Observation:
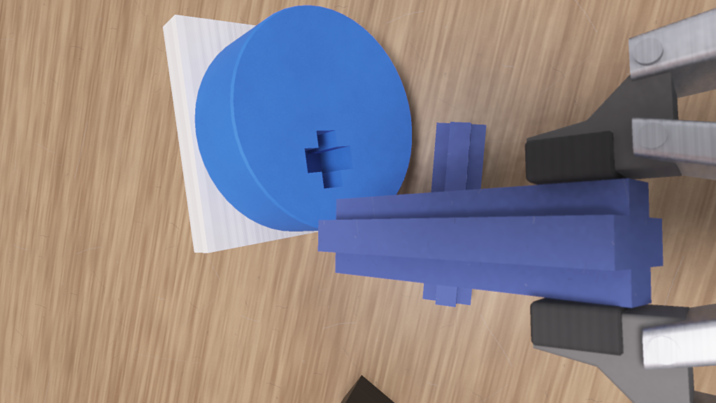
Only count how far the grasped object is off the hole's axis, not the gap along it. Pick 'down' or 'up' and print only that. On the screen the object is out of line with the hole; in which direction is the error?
down
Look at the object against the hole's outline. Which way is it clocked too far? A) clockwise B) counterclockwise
A
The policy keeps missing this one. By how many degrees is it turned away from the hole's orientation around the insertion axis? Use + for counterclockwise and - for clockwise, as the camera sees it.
-9°
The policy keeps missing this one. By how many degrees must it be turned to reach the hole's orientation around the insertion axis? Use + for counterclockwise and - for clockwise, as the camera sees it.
9°
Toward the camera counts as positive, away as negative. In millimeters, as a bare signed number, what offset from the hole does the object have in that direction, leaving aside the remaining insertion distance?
24.4
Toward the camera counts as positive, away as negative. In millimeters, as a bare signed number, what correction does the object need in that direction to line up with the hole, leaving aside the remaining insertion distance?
-24.4
